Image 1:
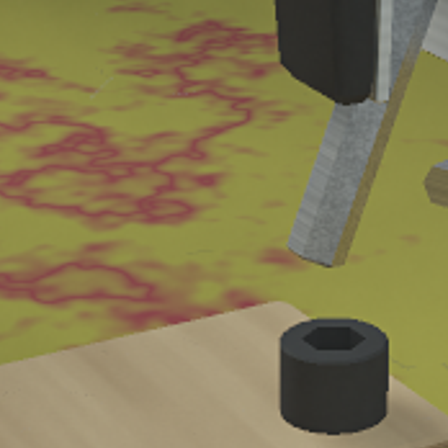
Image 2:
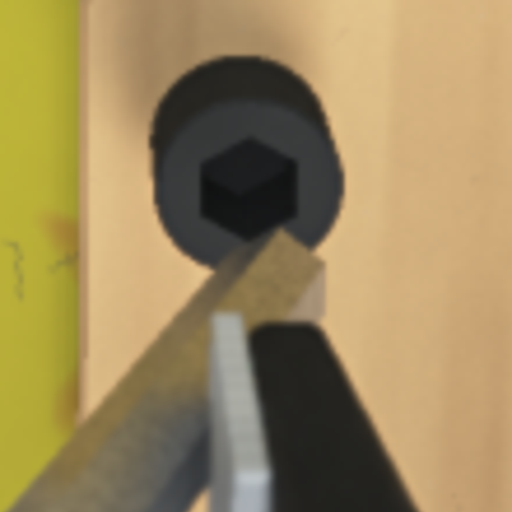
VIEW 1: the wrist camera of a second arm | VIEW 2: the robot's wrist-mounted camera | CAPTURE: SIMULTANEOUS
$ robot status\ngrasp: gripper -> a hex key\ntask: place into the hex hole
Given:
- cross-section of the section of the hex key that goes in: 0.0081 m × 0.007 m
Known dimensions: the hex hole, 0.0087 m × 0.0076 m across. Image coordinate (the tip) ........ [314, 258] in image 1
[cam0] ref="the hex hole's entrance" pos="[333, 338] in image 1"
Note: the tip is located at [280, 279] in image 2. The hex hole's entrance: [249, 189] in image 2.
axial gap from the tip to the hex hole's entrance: 11.0 mm
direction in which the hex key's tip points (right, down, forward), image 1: [-0.32, 0.90, 0.29]
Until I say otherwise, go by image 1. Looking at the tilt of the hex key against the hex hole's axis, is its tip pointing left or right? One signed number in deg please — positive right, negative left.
-19
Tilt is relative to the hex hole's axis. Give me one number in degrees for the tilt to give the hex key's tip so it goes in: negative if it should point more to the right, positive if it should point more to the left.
-19°
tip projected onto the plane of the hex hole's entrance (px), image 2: [267, 220]
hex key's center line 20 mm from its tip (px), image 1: [364, 114]
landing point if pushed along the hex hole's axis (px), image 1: [314, 334]
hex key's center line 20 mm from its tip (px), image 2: [190, 396]
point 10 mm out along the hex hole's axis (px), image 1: [333, 269]
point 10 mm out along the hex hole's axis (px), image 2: [259, 241]
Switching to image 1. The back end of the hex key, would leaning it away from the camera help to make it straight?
No
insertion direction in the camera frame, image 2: [-0.03, -0.23, 0.97]
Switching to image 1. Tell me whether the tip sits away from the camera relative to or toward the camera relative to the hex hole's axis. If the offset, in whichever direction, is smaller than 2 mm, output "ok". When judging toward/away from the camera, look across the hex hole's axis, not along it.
ok
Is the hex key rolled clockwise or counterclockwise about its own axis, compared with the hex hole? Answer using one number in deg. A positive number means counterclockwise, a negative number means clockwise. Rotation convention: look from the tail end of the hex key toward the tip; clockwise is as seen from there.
0
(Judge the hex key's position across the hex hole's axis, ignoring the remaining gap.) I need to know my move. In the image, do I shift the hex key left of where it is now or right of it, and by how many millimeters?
Right of it, 2.6 mm
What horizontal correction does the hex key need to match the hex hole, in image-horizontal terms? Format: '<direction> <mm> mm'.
right 2.6 mm
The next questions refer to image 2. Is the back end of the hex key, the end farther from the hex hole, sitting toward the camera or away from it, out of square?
Toward the camera
